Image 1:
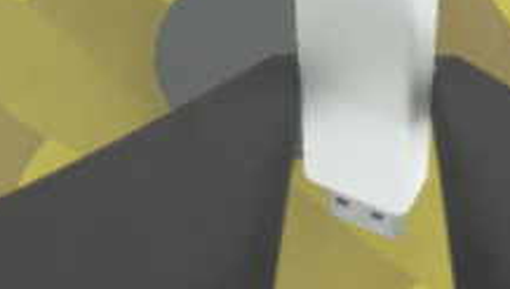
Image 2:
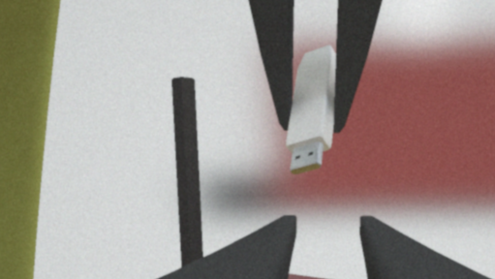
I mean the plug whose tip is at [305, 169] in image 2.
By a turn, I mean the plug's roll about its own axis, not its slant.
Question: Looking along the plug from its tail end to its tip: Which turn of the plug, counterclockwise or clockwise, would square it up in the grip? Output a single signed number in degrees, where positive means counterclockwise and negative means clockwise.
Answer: 25.5

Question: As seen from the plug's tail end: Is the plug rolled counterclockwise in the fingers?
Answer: no

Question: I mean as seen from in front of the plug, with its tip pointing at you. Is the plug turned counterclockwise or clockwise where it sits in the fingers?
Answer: counterclockwise
